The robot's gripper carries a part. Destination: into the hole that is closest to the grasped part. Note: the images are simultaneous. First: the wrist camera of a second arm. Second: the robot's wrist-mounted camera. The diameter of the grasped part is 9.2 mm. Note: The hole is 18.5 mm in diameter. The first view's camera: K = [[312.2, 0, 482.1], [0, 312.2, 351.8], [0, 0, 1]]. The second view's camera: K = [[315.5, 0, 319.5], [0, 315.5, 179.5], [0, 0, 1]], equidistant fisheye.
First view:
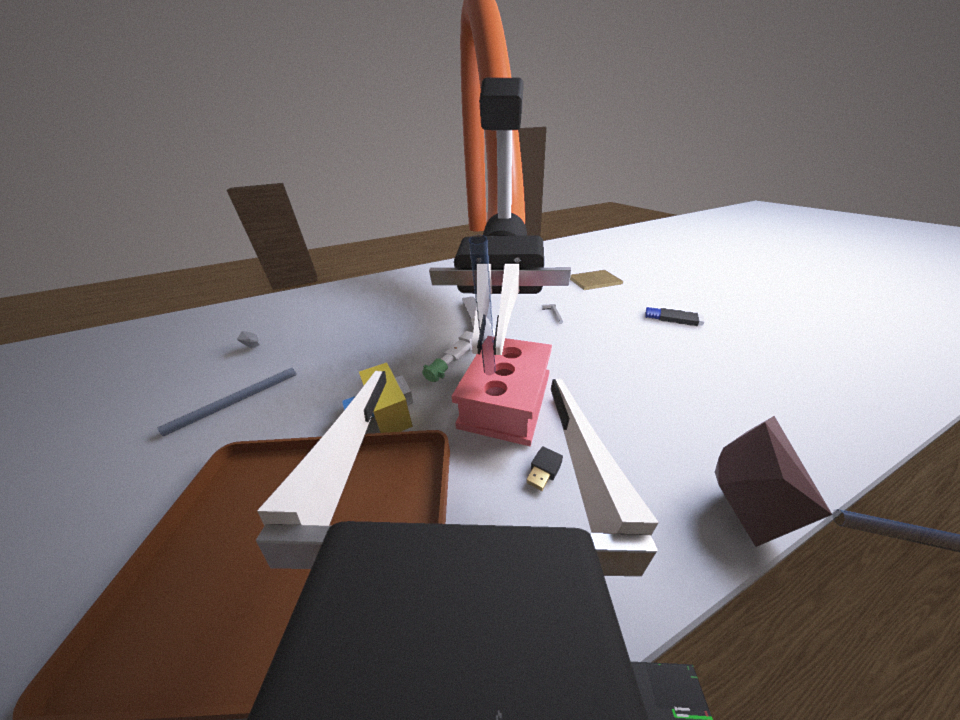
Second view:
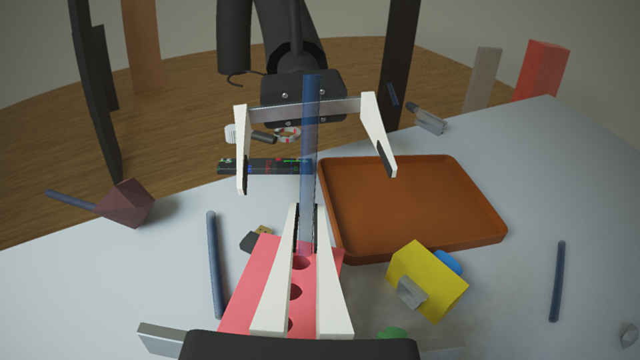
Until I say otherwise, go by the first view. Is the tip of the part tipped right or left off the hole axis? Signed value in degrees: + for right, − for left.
1
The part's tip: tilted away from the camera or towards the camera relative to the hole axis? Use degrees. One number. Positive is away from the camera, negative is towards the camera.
15
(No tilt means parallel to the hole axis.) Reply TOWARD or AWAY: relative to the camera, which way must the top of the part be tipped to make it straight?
AWAY
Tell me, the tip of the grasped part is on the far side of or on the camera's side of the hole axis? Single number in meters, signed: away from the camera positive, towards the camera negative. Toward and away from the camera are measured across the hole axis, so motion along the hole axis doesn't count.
0.005
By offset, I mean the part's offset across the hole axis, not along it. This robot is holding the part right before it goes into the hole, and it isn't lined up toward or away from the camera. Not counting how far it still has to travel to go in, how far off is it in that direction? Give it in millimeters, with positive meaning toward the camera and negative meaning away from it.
-5 mm
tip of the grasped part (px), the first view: [489, 370]
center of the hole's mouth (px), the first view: [495, 387]
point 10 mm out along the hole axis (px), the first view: [495, 378]
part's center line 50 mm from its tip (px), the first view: [485, 324]
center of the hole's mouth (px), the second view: [298, 259]
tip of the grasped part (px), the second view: [305, 252]
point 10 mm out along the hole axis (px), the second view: [298, 250]
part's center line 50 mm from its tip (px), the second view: [307, 181]
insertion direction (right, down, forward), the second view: [-0.06, 0.79, 0.61]
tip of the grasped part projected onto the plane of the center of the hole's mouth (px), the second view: [304, 265]
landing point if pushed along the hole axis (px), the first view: [490, 383]
